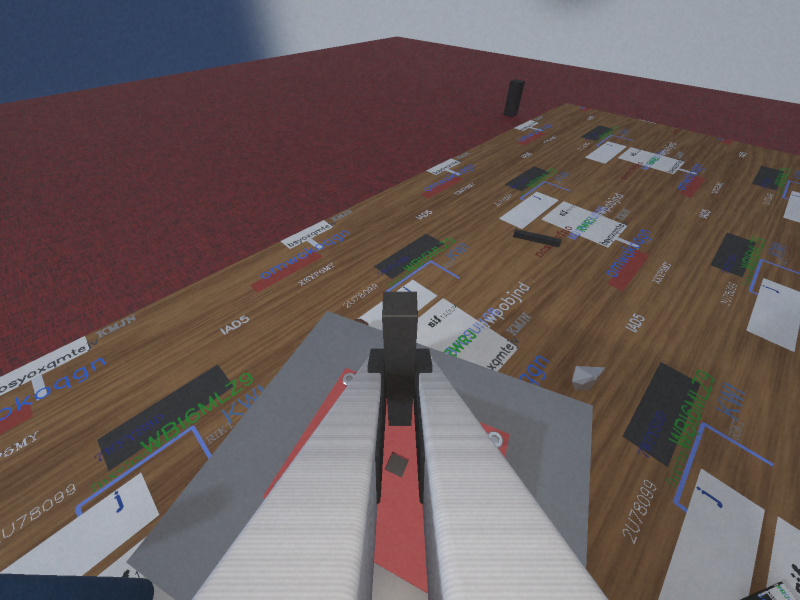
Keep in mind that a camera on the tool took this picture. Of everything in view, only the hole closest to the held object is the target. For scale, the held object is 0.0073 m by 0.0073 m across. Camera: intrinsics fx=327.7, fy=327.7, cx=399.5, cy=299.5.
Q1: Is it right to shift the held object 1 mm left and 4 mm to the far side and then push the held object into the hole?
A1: Not yet. That move goes the wrong way. Twist the held object 24.0 deg clockwise, as seen from its top. Shift the held object 1 mm left and 4 mm to the near side. Then slide it straight in.

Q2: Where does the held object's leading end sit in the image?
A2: (399, 415)

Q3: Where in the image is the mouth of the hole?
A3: (396, 464)

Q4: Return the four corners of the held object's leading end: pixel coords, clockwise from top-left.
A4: (389, 404), (410, 404), (411, 426), (388, 426)

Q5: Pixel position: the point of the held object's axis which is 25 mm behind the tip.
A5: (399, 375)

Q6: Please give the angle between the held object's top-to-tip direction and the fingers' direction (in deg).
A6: 63.7

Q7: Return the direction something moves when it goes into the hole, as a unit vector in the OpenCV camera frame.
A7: [0.00, 0.69, 0.72]

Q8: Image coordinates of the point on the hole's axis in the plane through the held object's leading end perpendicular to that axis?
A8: (396, 426)

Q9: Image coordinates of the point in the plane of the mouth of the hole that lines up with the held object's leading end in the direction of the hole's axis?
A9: (399, 454)

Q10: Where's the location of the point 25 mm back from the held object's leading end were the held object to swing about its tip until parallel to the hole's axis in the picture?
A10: (399, 375)
